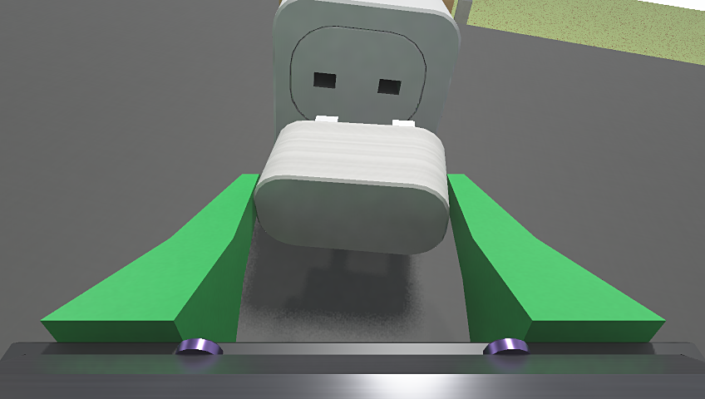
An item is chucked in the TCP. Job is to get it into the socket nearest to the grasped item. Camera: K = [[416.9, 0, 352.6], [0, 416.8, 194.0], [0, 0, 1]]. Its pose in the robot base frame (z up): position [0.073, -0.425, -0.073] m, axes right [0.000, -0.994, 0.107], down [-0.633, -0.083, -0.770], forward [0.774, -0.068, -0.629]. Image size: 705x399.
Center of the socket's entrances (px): (357, 83)
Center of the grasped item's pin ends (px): (365, 123)
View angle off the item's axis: 32 degrees
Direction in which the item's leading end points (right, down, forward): [0.11, -0.66, 0.74]
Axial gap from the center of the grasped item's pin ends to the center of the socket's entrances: 25.8 mm
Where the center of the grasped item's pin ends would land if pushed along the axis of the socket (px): (363, 85)

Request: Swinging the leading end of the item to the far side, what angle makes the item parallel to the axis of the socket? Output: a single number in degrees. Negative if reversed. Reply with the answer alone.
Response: 2

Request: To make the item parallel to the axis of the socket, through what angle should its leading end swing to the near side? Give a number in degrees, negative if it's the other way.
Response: -2

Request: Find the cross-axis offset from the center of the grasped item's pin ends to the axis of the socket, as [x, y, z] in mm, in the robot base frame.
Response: [0.0, 2.2, 0.3]

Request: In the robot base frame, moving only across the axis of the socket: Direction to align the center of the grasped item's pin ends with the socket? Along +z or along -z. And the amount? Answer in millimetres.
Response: 0.3 mm +z

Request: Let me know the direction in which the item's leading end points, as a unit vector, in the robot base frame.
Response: [0.99, -0.11, 0.06]

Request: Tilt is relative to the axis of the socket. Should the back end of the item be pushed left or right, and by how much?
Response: Right, 7°

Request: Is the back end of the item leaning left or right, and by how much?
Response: Left, 7°

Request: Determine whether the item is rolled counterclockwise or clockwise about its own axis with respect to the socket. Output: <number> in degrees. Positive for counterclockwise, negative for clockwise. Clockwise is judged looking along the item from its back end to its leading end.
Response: 6

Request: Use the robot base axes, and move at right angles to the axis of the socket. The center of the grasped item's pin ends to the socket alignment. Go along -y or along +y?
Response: +y

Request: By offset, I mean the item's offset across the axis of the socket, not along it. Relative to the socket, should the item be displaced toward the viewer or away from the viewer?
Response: Toward the viewer

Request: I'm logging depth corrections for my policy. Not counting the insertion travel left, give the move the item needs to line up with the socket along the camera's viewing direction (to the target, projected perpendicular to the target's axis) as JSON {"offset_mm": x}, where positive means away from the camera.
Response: {"offset_mm": -0.7}
